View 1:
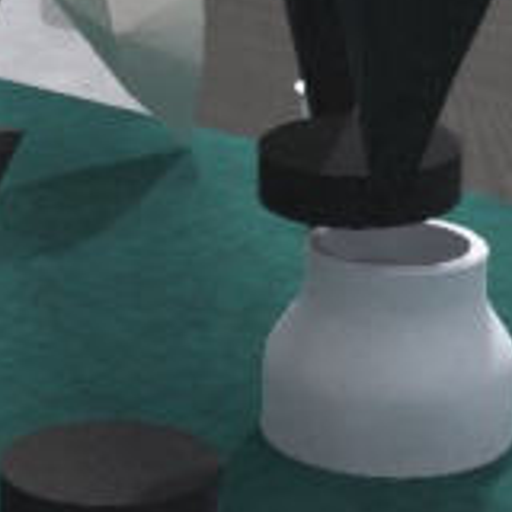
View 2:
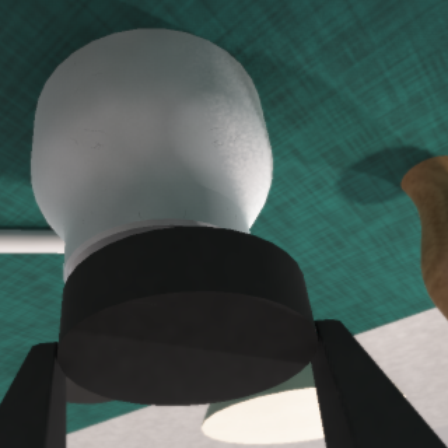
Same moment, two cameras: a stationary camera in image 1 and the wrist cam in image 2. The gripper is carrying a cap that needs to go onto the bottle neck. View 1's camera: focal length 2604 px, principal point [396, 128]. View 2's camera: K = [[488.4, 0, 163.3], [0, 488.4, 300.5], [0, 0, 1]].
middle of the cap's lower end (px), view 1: [360, 195]
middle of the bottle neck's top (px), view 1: [396, 242]
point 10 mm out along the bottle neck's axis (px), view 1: [398, 205]
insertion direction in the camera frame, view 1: [-0.04, 0.96, 0.27]
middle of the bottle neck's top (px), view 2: [160, 282]
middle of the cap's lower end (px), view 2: [183, 303]
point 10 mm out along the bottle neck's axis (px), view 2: [162, 317]
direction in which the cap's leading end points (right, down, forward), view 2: [-0.04, -0.85, 0.53]
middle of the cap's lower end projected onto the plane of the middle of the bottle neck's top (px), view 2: [179, 260]
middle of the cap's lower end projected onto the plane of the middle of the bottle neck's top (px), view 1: [358, 237]
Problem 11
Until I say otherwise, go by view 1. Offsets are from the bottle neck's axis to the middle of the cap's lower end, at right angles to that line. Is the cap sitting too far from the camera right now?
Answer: Yes
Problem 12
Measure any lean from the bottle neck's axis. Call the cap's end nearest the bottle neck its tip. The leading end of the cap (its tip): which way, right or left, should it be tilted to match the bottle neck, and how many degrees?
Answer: Left, 2°
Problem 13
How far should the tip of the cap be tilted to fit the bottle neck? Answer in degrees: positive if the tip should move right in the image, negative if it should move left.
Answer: -2°
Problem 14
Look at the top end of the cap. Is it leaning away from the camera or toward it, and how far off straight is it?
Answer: Toward the camera, 2 degrees
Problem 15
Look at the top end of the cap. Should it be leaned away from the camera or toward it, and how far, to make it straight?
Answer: Away from the camera, 2 degrees
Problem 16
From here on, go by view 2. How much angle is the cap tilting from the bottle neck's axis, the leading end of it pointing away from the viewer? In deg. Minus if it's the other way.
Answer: 3
